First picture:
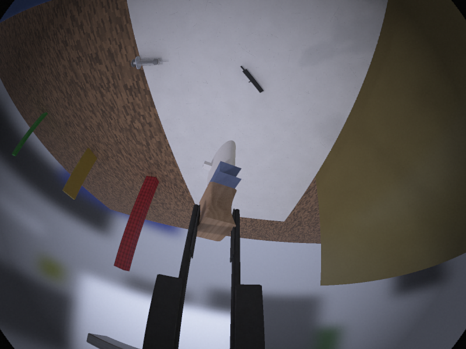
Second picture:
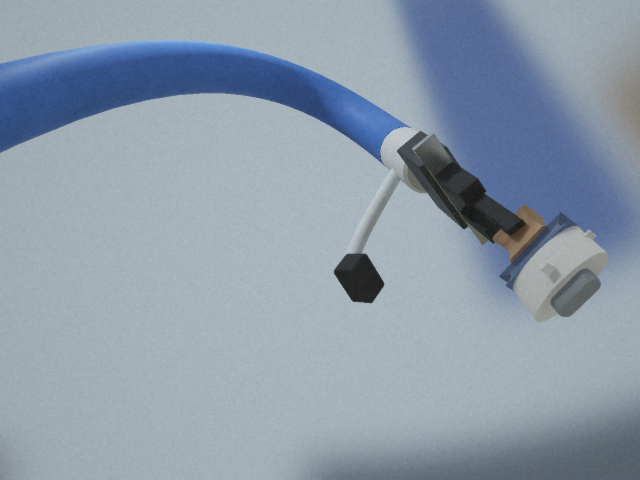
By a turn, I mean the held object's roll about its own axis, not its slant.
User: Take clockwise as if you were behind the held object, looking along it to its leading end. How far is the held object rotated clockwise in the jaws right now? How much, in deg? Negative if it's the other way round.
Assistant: 16.3
